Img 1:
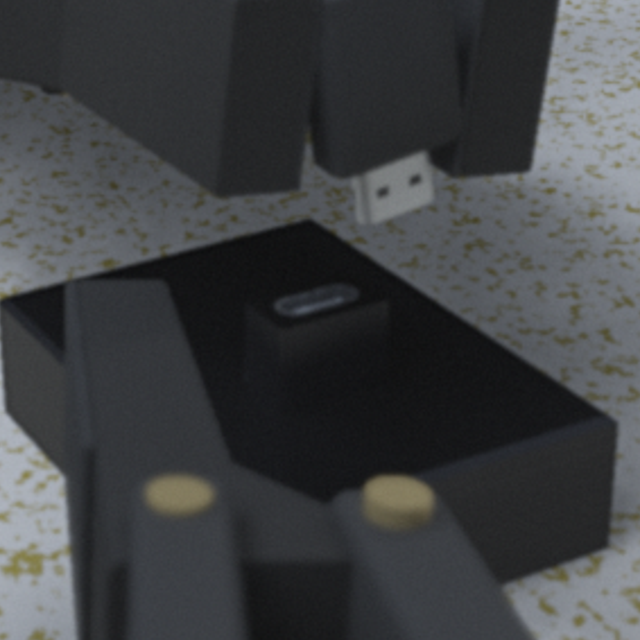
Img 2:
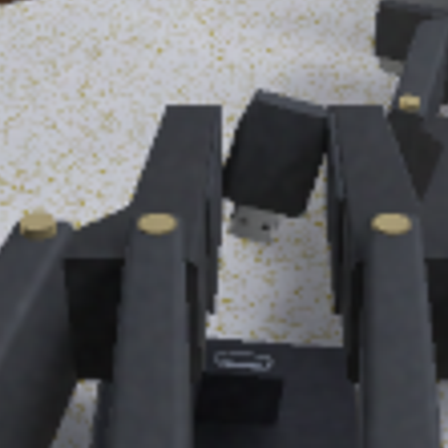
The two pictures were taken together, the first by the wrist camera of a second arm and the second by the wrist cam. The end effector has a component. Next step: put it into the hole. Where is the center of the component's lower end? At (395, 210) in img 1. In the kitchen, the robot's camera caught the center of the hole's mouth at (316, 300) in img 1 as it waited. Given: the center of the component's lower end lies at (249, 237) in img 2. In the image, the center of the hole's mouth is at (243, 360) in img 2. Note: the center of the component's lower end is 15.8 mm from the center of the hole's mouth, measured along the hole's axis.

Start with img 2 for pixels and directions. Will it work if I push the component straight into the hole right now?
No. Swing the component's upper end 9° to the left, pivoting on its leading end. Twist it 3° anticlockwise, as seen from its upper end. Shift the component 2 mm to the right and 13 mm nearer to the camera. Then push it straight in.
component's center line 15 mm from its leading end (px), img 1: (379, 74)
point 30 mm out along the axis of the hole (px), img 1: (318, 37)
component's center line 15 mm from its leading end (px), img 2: (274, 159)
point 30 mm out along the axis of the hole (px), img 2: (267, 201)
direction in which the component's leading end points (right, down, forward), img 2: [-0.28, 0.90, 0.32]
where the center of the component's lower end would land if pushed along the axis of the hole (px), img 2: (238, 314)
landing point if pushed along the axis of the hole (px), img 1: (392, 350)

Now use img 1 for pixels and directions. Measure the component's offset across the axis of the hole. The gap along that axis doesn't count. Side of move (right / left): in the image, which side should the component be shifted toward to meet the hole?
Left

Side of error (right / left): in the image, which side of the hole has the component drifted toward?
Right

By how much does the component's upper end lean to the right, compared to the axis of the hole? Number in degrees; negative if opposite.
-7

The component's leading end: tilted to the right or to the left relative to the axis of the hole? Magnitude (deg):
7° right
